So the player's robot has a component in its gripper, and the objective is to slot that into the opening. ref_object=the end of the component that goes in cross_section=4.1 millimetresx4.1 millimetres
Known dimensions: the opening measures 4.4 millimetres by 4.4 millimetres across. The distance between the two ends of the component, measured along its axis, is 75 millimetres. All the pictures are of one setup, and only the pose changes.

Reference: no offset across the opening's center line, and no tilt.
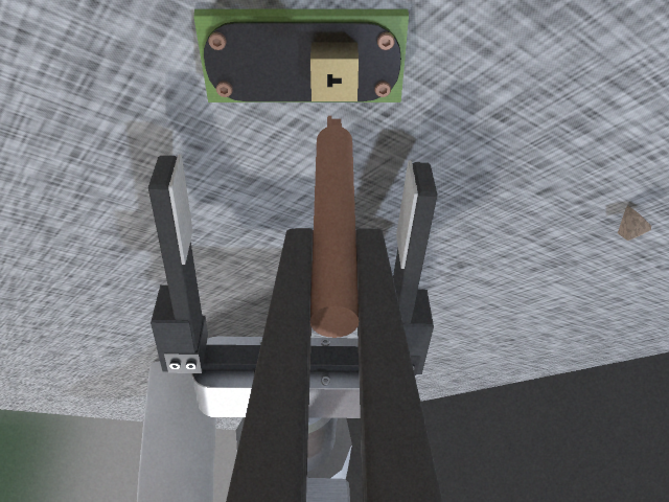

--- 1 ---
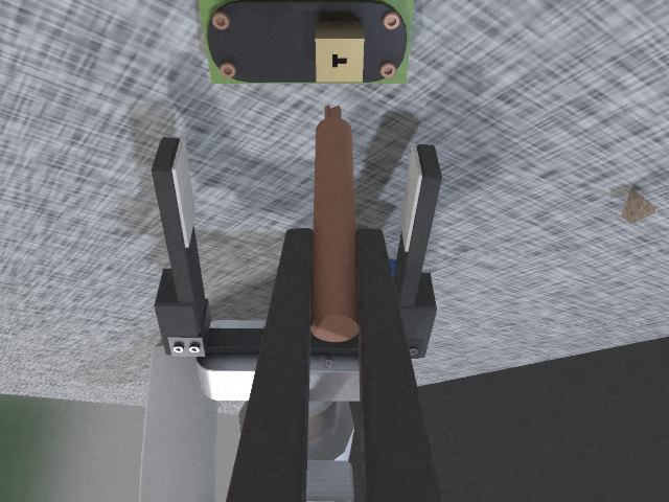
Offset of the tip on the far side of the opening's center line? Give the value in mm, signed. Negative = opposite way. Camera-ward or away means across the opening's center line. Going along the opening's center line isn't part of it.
1
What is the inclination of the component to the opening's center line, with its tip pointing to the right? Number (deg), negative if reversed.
-0.1
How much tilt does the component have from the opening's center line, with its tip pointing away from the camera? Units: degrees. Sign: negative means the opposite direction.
-3.5
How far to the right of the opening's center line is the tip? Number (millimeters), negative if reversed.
-2
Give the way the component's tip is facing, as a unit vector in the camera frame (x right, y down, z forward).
[0.00, -0.77, 0.64]

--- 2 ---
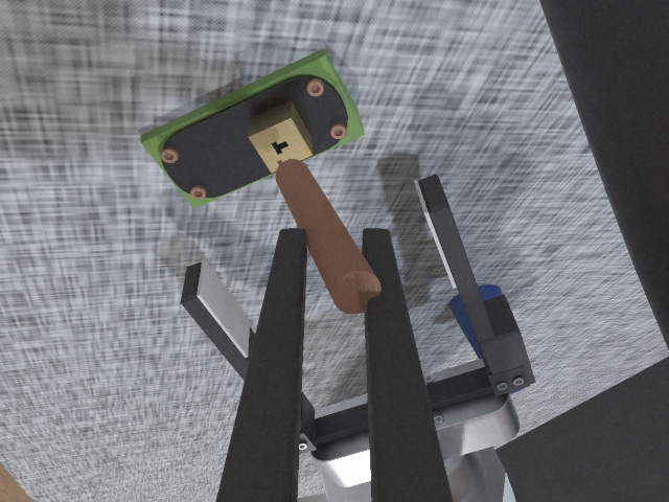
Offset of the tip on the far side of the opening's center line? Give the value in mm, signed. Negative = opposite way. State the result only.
0
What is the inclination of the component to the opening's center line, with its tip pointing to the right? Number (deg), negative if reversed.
-10.8
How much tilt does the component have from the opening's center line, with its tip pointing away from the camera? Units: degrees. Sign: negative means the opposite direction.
12.5
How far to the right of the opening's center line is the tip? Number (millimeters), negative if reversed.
2
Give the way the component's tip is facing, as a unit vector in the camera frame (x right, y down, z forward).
[-0.26, -0.47, 0.84]

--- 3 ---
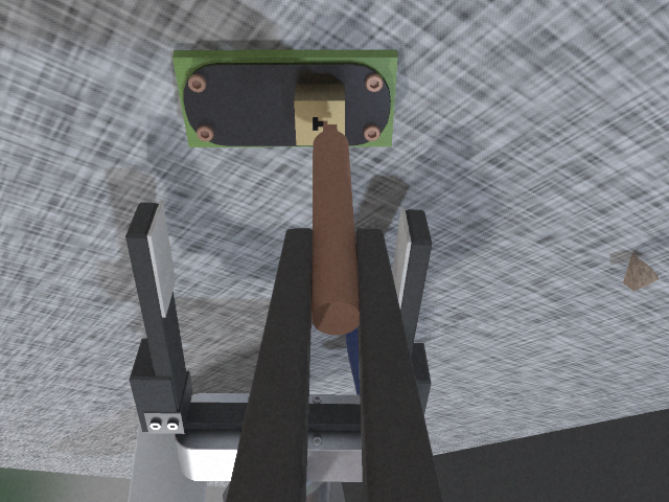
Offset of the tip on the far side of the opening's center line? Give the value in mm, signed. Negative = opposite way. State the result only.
-2
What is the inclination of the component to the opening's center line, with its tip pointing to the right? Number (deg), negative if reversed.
-1.4
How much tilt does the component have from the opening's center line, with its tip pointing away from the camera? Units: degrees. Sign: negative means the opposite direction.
-2.3
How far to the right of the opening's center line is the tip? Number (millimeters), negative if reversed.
3
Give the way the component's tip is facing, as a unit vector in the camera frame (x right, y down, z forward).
[-0.02, -0.68, 0.73]

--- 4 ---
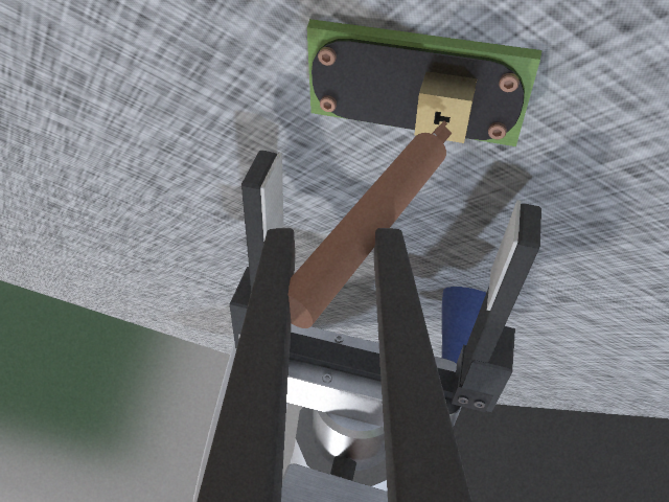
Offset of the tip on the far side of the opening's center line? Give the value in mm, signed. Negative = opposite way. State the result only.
-2
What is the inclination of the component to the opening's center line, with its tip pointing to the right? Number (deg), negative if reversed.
17.1
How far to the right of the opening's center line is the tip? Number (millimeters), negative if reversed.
2
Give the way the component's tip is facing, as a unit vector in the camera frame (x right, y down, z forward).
[0.54, -0.63, 0.55]

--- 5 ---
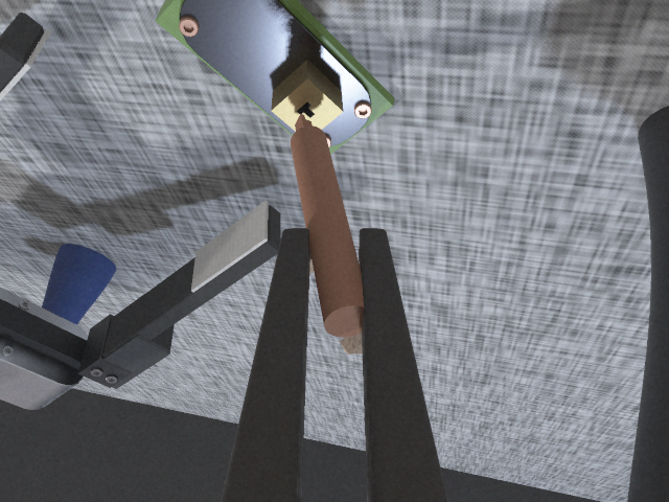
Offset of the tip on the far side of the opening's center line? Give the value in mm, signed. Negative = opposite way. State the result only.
1
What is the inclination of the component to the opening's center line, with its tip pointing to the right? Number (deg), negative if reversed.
-7.3
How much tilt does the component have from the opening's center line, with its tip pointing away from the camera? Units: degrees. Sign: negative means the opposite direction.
-0.1
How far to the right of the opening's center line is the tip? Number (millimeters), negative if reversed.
-1
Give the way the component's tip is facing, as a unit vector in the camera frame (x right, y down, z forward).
[-0.16, -0.71, 0.69]

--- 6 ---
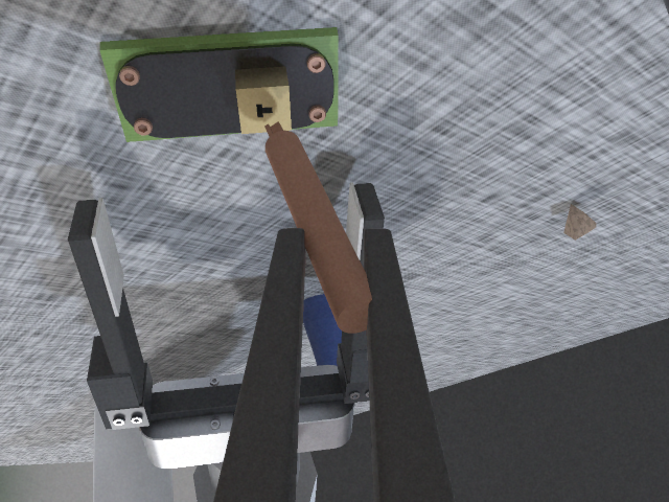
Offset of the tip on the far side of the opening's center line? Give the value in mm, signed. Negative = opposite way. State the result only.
3
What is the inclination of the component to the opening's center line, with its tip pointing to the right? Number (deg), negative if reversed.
-10.3
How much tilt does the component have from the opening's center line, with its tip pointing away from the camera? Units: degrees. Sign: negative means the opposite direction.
0.1
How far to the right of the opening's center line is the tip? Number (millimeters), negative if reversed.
2
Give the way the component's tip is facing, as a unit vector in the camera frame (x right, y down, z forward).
[-0.31, -0.67, 0.67]

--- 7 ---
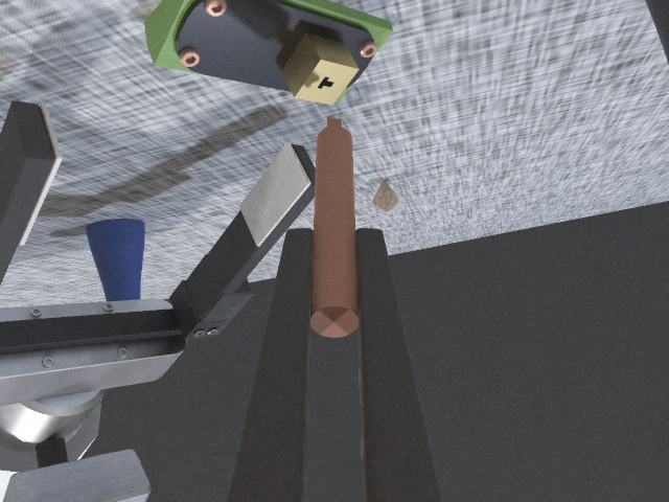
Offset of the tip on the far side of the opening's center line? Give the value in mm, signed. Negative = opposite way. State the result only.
2
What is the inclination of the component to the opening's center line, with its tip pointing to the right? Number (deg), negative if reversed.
14.5
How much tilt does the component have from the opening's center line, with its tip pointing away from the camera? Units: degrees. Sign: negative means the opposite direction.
24.6
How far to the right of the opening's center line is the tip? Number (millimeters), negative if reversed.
-3
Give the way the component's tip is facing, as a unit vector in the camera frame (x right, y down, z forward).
[0.00, -0.71, 0.70]
